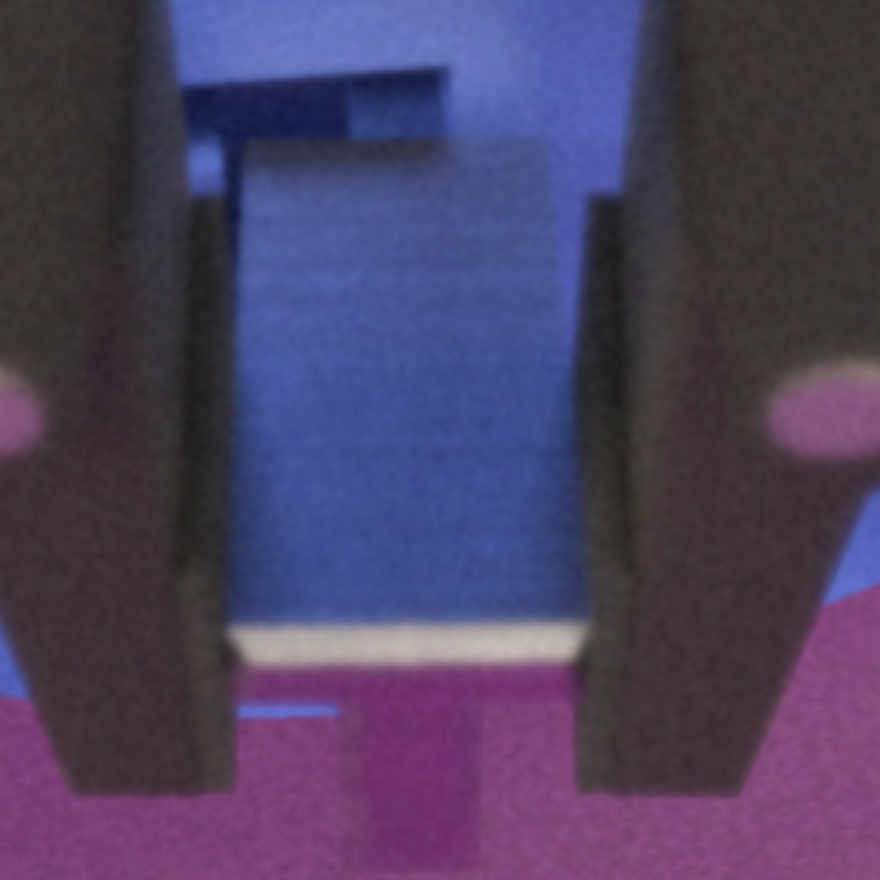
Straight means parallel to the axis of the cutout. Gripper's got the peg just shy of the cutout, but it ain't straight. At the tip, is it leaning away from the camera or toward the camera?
Away
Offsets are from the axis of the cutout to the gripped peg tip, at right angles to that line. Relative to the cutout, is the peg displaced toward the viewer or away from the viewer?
Away from the viewer
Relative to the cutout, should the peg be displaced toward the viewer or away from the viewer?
Toward the viewer
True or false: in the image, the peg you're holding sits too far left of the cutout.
False
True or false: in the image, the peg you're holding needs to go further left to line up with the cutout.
True
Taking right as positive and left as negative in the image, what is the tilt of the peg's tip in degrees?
5°
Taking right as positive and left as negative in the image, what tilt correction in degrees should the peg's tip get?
-5°
